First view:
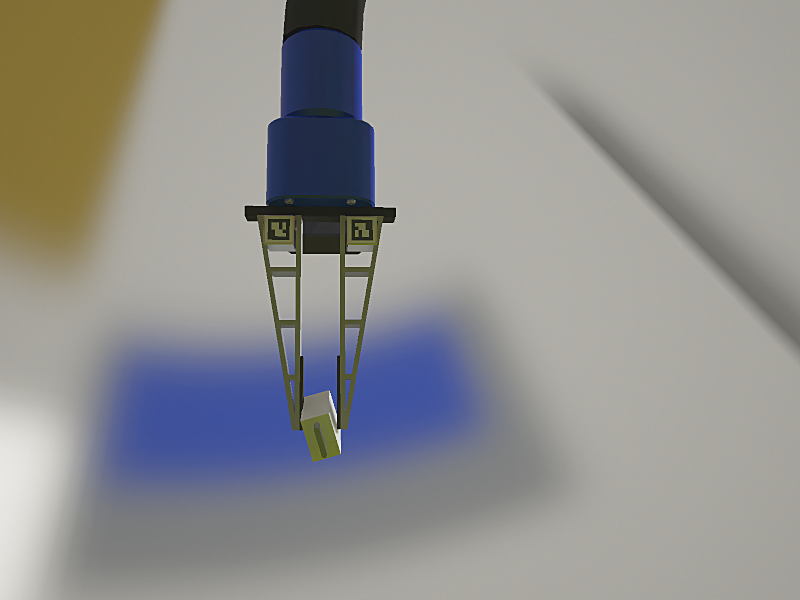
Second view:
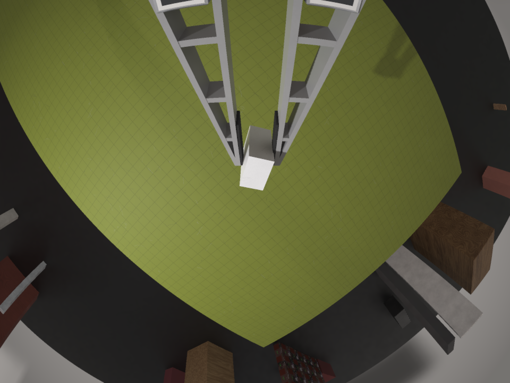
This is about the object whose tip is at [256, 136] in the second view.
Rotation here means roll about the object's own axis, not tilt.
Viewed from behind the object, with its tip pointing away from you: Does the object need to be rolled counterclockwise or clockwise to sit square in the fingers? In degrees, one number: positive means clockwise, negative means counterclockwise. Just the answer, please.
-15
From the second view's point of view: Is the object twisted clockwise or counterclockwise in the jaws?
clockwise
